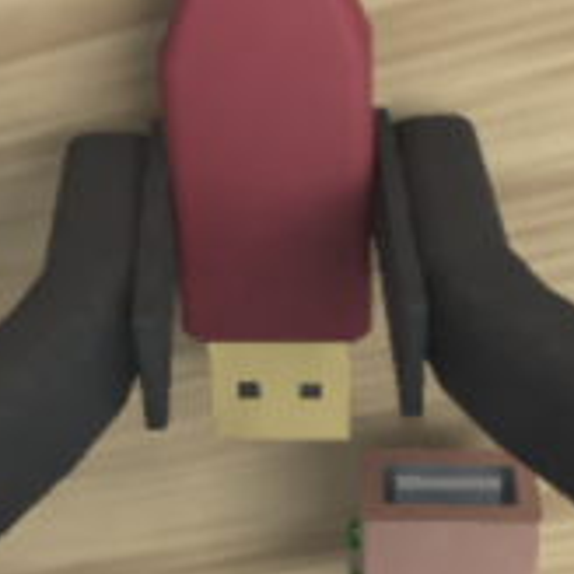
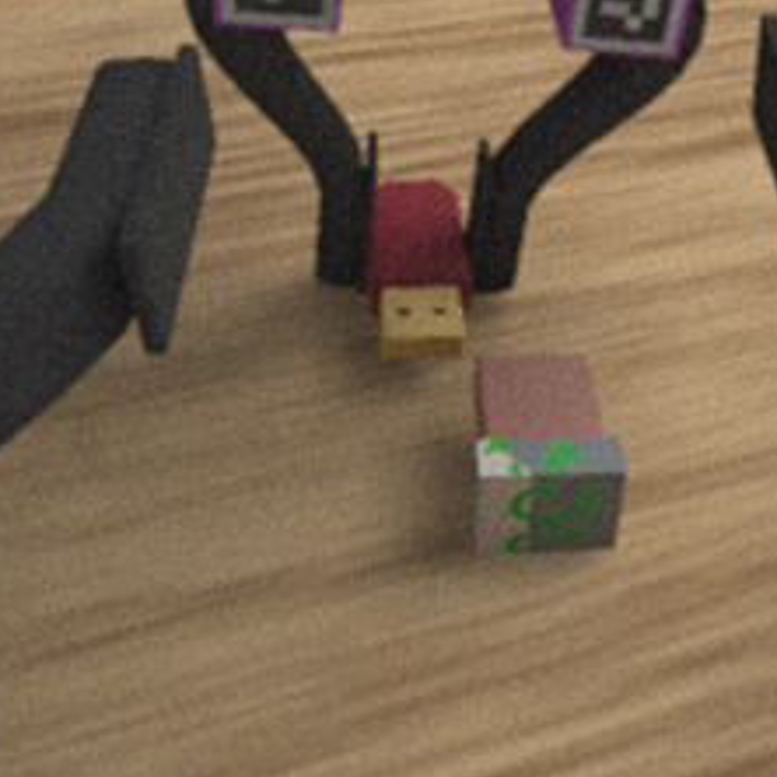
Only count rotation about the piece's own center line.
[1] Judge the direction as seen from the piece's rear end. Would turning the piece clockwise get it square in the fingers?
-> No
